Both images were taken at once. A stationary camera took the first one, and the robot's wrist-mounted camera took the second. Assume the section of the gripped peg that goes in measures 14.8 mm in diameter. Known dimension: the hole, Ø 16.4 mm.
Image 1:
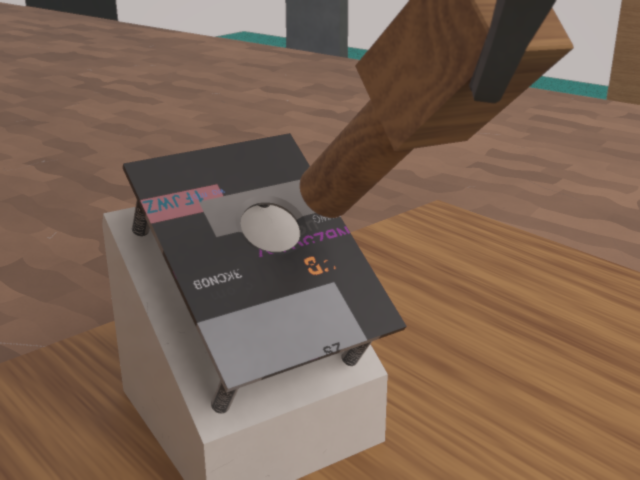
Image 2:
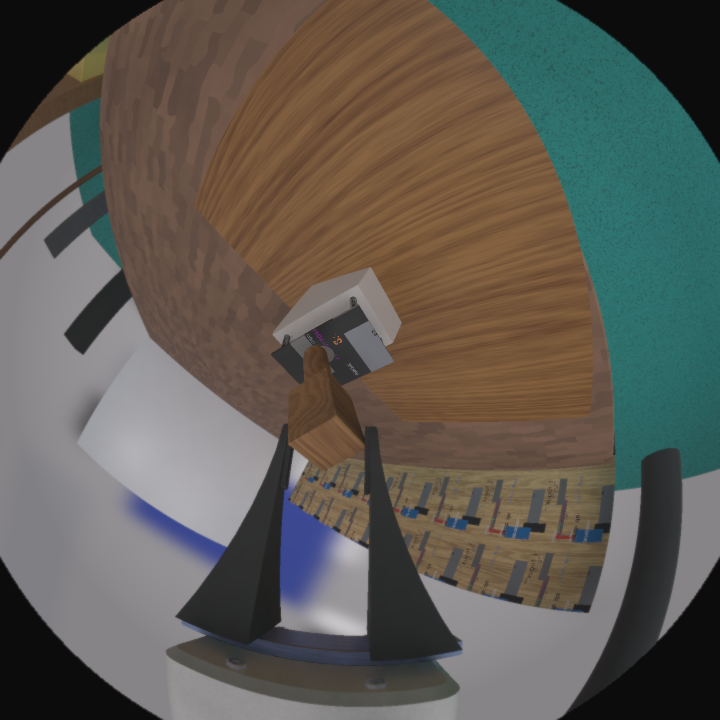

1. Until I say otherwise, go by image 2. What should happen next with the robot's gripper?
Tilt the gripped peg's rear end 6.1° left and 12.2° to the far side, pivoting on its tip. Move the gripped peg 4.7 mm right and 9.8 mm to the far side. Then slide it straight in.
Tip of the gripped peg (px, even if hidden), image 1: [322, 195]
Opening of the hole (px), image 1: [271, 224]
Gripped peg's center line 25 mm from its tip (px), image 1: [371, 145]
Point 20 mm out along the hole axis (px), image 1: [290, 175]
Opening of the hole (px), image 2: [322, 356]
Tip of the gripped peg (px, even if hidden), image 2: [315, 355]
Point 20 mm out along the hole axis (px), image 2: [321, 376]
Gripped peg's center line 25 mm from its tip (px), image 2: [317, 376]
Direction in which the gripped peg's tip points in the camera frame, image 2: [-0.21, -0.45, 0.87]
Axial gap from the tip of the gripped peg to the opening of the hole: 11.8 mm
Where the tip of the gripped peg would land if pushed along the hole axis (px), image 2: [316, 344]
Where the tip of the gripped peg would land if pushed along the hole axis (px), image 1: [309, 222]
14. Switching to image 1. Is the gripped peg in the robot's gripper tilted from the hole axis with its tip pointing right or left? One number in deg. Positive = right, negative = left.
-12.8
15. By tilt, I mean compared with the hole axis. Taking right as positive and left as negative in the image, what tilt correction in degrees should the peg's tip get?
12.8°
